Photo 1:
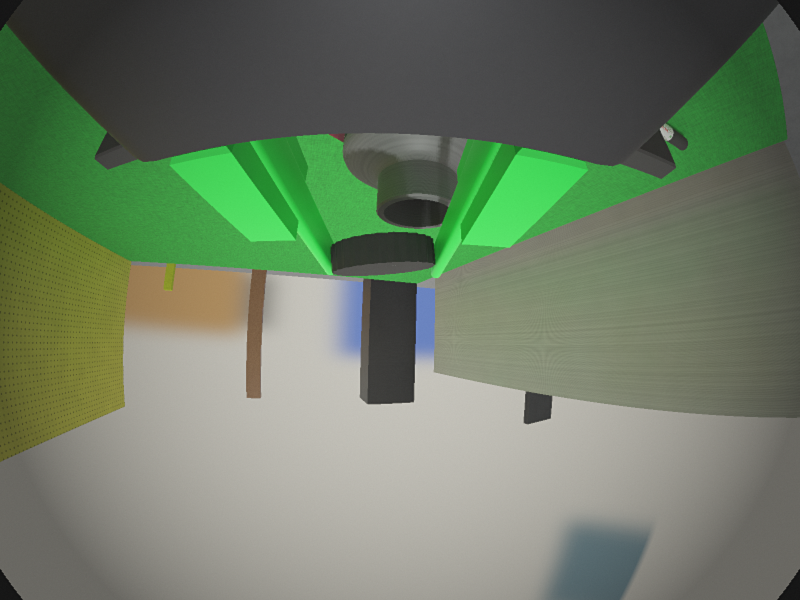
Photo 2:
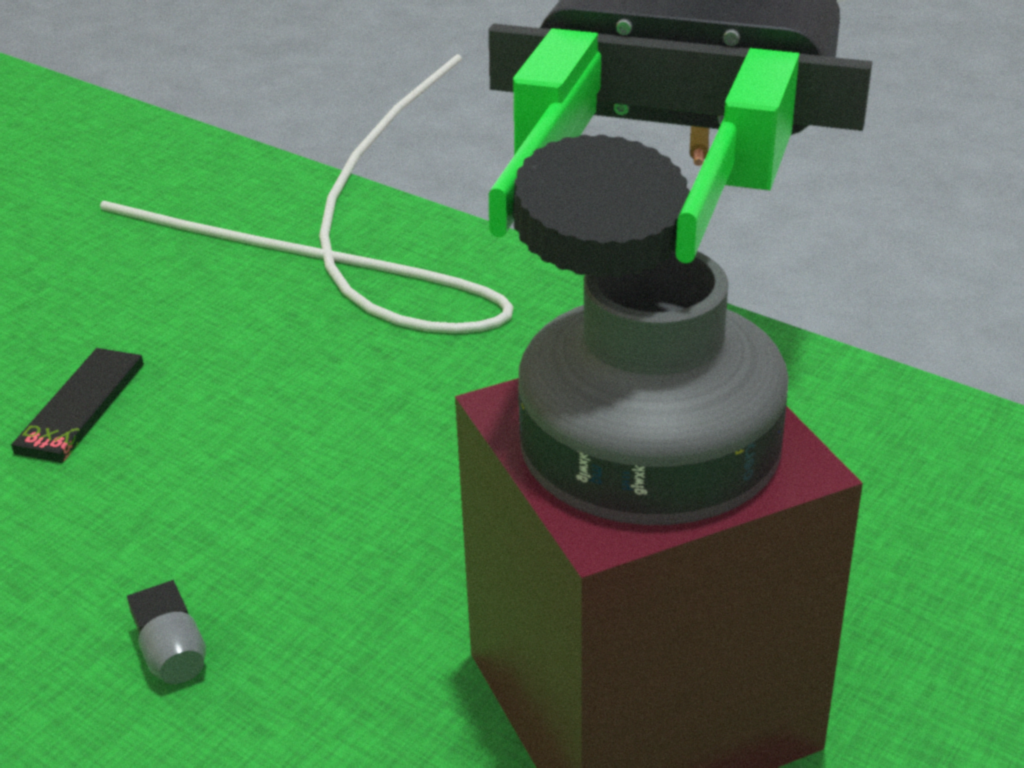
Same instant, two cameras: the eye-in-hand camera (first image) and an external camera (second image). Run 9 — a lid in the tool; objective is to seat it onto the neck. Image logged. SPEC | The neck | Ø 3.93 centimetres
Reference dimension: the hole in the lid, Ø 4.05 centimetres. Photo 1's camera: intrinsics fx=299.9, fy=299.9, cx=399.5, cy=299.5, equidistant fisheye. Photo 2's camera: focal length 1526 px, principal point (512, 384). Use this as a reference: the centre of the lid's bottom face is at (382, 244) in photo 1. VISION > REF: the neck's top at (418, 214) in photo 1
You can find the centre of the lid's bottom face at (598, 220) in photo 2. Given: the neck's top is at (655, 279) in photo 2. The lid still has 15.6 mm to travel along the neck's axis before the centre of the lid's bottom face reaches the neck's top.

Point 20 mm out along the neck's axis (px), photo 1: (417, 255)
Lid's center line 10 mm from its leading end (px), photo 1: (383, 266)
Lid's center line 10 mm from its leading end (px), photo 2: (601, 191)
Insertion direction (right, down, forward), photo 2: [0.03, 0.80, 0.60]
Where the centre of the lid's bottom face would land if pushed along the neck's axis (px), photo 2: (598, 270)
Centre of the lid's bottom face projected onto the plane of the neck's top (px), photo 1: (383, 212)
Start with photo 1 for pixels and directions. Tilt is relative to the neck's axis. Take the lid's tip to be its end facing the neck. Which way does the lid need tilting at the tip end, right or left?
Right
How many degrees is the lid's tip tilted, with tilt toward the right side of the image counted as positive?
-6°
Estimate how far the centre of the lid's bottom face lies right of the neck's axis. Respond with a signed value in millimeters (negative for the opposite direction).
-16
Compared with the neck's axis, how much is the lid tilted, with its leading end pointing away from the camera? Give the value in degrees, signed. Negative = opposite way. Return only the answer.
-7
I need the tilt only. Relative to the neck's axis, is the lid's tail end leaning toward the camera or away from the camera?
Away
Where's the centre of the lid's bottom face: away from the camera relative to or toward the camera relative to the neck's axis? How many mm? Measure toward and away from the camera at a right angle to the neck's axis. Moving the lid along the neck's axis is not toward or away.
1 mm toward
